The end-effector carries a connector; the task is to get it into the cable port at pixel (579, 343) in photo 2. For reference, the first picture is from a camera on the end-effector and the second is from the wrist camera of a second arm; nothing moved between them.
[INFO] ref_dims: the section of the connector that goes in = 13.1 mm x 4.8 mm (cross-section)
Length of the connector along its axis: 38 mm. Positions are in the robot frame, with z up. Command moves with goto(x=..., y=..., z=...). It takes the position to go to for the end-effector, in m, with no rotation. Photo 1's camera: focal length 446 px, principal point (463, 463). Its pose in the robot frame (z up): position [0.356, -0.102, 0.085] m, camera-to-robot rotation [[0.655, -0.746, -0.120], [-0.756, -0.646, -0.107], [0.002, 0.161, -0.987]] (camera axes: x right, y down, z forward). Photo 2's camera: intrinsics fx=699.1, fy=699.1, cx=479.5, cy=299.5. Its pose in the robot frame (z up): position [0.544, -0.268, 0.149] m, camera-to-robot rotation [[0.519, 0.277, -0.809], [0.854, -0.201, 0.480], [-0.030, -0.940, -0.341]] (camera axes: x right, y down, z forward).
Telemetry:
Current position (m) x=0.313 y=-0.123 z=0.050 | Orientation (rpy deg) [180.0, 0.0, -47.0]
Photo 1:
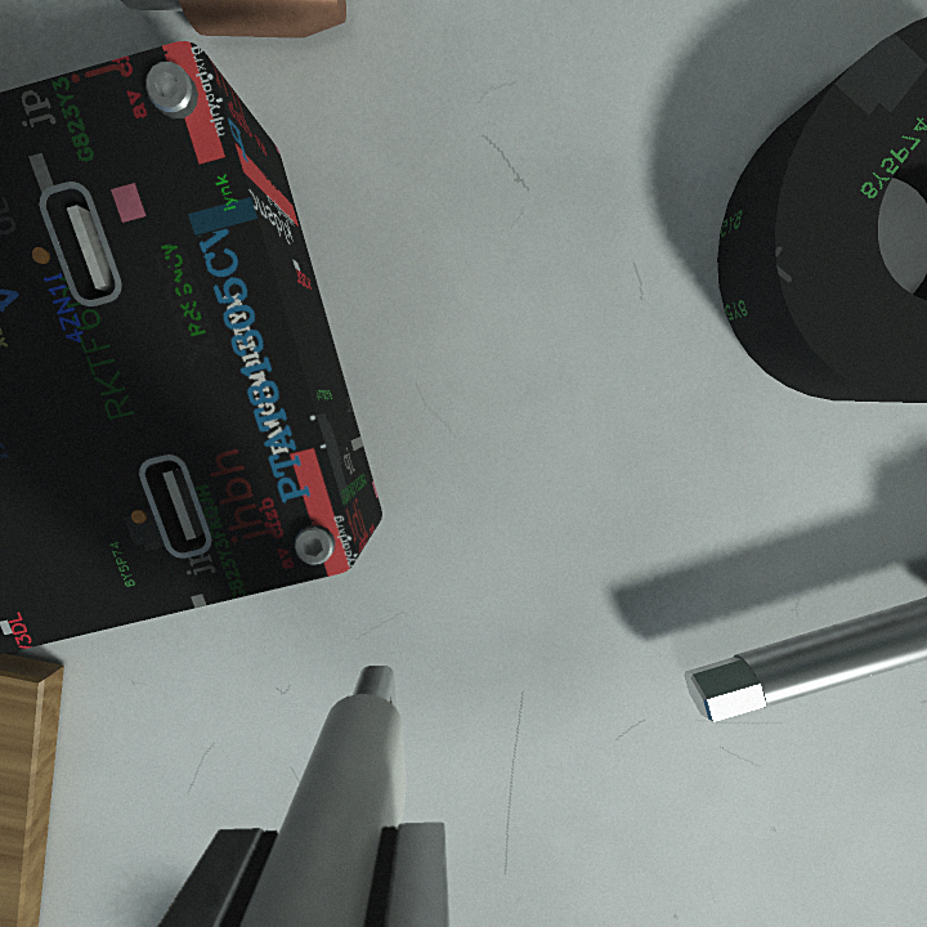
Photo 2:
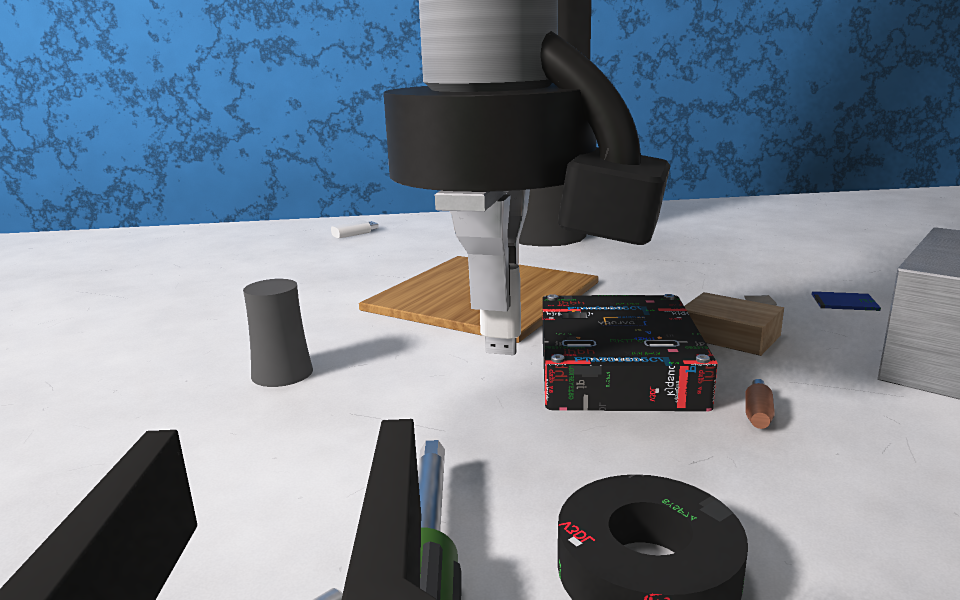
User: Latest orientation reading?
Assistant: [180.0, 0.0, -47.0]

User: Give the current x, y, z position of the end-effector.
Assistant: x=0.313 y=-0.123 z=0.050

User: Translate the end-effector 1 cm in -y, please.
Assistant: goto(x=0.313, y=-0.133, z=0.050)

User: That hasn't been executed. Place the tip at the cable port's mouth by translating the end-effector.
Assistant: goto(x=0.315, y=-0.082, z=0.044)
